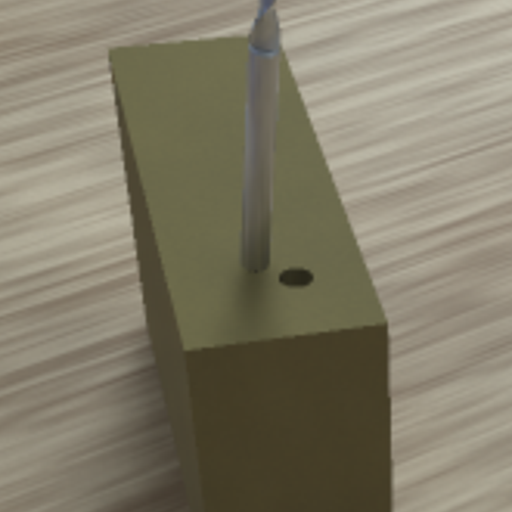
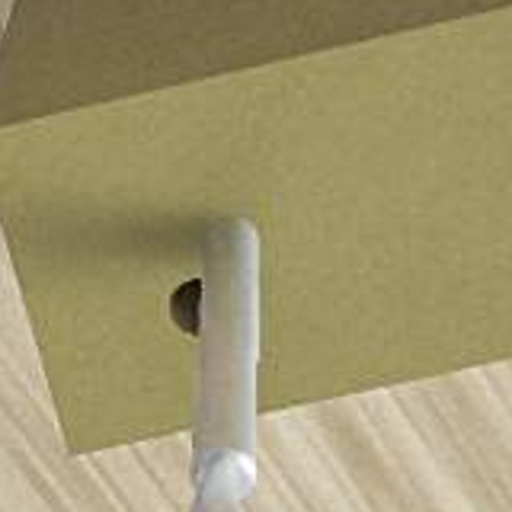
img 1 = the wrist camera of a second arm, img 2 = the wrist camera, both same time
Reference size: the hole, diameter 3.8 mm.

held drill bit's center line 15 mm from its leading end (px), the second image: (227, 356)
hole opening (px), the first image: (296, 277)
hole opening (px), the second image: (199, 307)
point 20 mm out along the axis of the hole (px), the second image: (205, 444)
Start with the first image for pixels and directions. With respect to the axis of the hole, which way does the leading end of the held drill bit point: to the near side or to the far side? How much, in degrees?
3.2 degrees to the far side
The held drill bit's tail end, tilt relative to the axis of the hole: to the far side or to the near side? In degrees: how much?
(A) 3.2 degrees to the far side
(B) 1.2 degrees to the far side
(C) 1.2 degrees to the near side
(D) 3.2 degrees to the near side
D
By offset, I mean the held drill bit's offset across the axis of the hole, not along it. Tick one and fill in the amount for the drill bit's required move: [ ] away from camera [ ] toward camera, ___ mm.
Toward camera, 2.4 mm
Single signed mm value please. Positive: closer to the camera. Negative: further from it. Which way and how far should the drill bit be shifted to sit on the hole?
2.4
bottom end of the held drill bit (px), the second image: (231, 237)
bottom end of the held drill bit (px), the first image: (254, 265)
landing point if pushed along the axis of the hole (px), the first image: (255, 267)
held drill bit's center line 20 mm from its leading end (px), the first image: (261, 109)
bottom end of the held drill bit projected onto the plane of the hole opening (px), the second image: (230, 236)
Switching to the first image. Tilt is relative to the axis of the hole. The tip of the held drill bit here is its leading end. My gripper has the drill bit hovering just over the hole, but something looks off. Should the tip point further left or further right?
Further right.
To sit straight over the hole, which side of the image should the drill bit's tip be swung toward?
Right
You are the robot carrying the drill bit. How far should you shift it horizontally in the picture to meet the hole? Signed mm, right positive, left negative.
+4.5 mm
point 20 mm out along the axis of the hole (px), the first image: (285, 116)
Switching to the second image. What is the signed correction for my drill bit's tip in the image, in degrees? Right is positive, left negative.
-3.0°
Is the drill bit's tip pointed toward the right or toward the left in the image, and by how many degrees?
Toward the right, 3.0°
